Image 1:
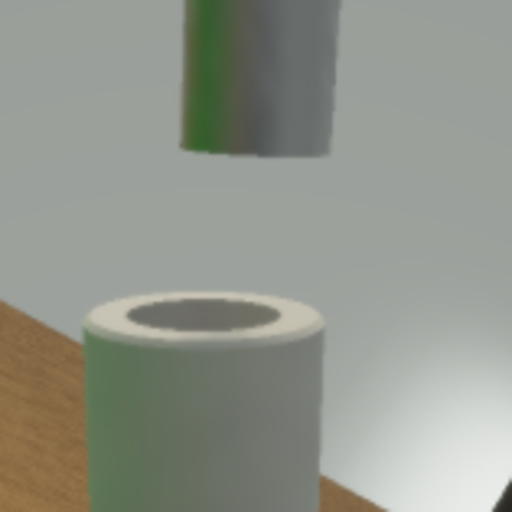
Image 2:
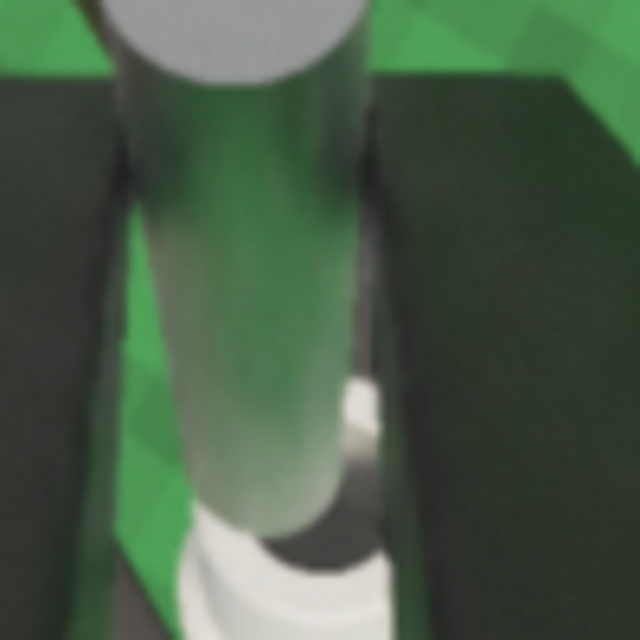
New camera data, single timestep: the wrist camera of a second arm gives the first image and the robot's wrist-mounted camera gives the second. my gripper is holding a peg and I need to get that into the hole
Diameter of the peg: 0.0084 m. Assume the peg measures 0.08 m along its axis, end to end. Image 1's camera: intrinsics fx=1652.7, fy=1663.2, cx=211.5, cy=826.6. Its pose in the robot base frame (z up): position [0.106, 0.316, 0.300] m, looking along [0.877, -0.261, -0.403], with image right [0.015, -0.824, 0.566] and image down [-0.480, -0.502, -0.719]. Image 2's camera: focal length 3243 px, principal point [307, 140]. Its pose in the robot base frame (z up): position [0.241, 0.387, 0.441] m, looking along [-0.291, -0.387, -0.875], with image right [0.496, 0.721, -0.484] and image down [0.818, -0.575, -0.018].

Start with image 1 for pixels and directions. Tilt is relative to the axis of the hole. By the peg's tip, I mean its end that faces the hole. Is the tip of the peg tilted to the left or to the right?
The tip is tilted to the left.
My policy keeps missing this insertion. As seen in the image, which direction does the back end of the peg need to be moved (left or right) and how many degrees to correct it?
Left, 2 degrees
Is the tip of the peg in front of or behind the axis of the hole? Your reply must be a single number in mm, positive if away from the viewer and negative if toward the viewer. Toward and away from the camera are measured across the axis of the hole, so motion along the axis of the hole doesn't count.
-1
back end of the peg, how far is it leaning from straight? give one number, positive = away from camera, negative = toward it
+3°
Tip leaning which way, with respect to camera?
Toward the camera.
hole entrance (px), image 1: [203, 314]
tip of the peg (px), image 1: [255, 151]
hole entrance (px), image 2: [323, 495]
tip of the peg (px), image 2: [264, 458]
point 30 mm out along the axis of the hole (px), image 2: [331, 344]
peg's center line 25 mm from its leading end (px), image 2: [258, 356]
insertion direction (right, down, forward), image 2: [-0.01, 0.34, 0.94]
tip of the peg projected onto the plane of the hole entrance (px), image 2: [264, 499]
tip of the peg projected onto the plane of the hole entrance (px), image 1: [253, 319]
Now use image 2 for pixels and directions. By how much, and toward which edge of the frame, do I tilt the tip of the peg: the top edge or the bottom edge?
4° toward the bottom edge
